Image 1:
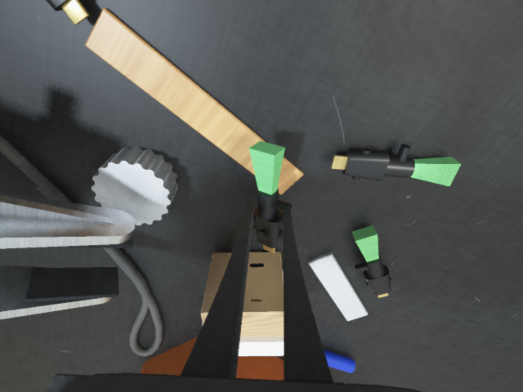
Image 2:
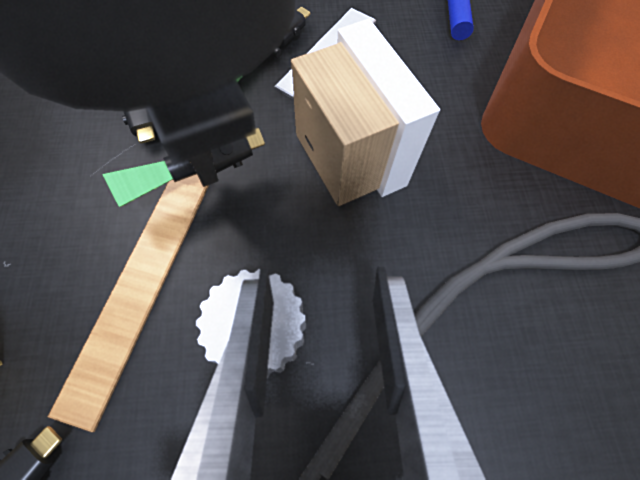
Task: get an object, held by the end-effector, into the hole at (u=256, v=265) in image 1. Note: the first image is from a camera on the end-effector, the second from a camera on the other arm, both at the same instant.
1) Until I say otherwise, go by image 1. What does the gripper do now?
Swing the object's tail end 3° away from the viewer, pivoting on its tip. Turn it 34° anticlockwise, as seen from its tail end. Move the object 6.5 mm to the left and 6.1 mm away from the viewer. Then push it straight in.
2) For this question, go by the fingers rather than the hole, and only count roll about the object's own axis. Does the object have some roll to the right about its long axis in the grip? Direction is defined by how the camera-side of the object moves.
no
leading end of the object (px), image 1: (269,249)
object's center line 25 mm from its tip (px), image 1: (268,210)
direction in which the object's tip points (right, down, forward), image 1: [0.03, 0.81, 0.58]
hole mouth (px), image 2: (309,143)
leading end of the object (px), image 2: (261,136)
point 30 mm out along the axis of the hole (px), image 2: (238,171)
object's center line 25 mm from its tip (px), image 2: (198,159)
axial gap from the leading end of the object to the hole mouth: 16.9 mm
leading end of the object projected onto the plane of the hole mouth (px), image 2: (301,120)
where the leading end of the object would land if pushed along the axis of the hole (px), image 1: (269,273)
